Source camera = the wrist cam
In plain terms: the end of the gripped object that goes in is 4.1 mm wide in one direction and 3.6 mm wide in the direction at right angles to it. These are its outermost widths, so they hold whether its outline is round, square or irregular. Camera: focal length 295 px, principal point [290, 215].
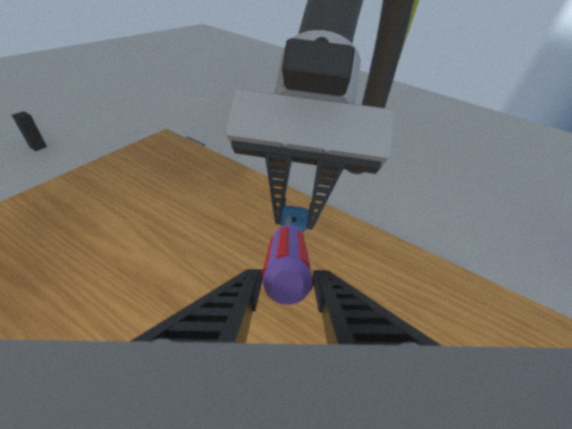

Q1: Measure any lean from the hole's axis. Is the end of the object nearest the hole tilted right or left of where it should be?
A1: left
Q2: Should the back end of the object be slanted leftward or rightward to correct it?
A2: It should be slanted leftward.
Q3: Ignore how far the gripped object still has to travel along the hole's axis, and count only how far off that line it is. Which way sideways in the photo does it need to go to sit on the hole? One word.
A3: right
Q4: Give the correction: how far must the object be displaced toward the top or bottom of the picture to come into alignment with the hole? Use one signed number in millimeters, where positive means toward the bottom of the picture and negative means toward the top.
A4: +1.1 mm
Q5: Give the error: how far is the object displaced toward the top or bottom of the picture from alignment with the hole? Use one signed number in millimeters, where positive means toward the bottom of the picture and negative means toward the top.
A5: -1.1 mm
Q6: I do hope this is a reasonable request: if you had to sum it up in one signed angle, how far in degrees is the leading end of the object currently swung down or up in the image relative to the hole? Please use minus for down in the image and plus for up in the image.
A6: +8°
